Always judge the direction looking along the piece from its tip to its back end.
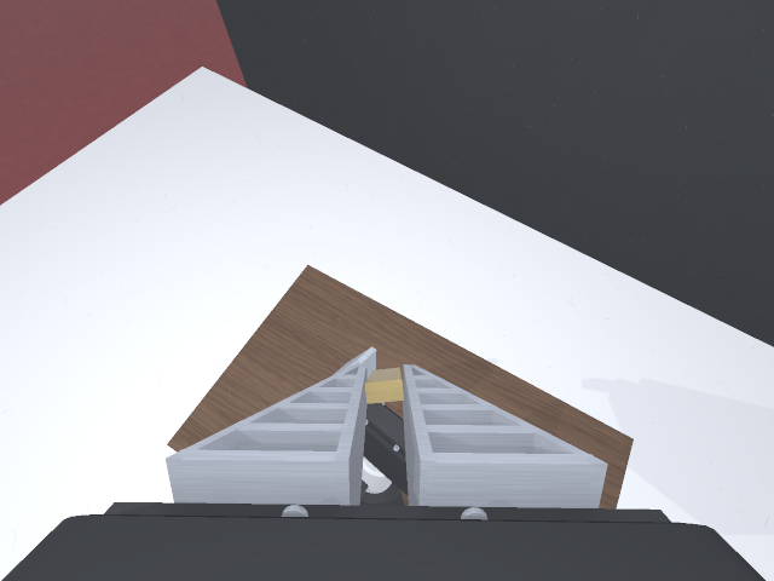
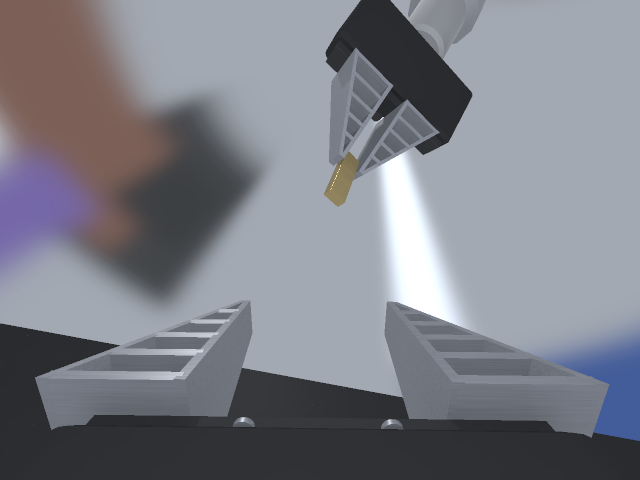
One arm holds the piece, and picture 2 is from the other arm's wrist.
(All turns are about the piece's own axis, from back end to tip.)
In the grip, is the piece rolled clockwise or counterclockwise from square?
Clockwise
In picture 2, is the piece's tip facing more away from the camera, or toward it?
Toward
